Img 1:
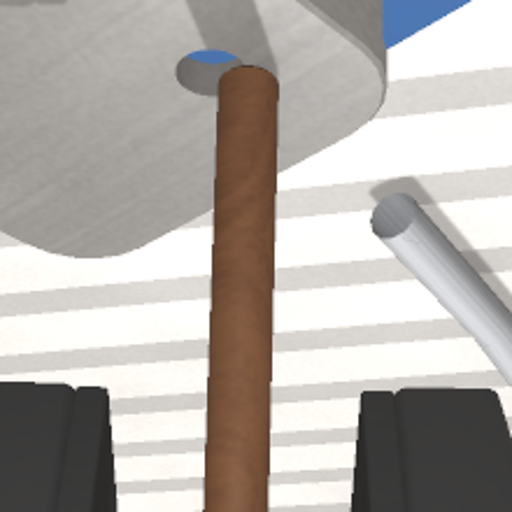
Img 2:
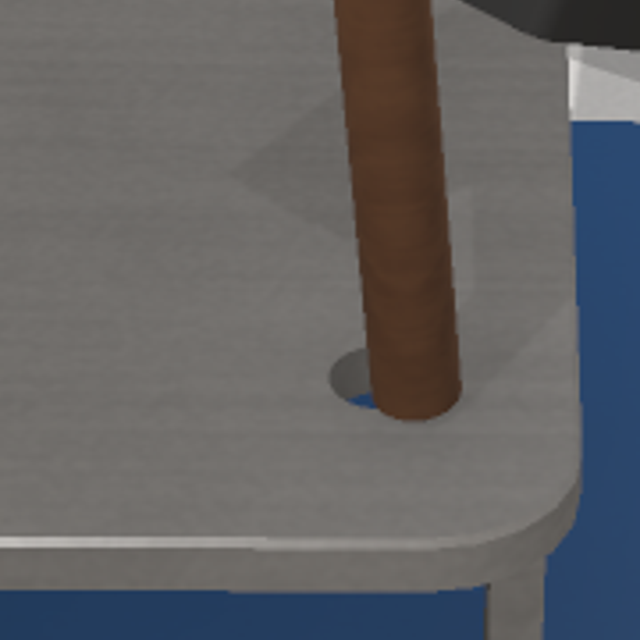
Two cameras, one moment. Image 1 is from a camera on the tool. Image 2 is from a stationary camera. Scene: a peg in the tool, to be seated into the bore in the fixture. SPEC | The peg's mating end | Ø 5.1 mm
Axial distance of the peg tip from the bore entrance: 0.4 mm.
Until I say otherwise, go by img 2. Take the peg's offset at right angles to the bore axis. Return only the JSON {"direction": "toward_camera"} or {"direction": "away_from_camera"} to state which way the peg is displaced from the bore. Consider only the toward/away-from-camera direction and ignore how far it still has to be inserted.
{"direction": "toward_camera"}
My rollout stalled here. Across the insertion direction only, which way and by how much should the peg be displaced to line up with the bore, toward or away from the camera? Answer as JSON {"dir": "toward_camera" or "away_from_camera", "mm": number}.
{"dir": "away_from_camera", "mm": 2}
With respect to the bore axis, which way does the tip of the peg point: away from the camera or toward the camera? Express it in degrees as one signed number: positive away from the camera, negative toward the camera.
4
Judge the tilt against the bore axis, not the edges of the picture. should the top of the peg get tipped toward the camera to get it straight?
no
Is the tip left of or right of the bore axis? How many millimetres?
Right, 2 mm
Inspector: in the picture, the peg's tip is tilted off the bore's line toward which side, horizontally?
Right
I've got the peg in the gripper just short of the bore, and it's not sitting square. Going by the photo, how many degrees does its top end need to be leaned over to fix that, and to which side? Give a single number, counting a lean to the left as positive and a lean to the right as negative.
-5°
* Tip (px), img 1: (248, 79)
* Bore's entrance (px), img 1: (211, 73)
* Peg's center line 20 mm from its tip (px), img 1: (241, 305)
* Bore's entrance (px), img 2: (381, 377)
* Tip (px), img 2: (417, 397)
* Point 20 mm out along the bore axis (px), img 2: (384, 78)
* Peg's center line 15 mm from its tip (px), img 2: (398, 185)
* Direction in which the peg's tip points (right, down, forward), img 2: [0.02, 0.84, 0.55]
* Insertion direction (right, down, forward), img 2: [-0.06, 0.87, 0.49]
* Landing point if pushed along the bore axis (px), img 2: (417, 402)
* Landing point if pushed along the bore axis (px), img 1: (248, 75)
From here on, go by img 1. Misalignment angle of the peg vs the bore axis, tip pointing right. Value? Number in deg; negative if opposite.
0
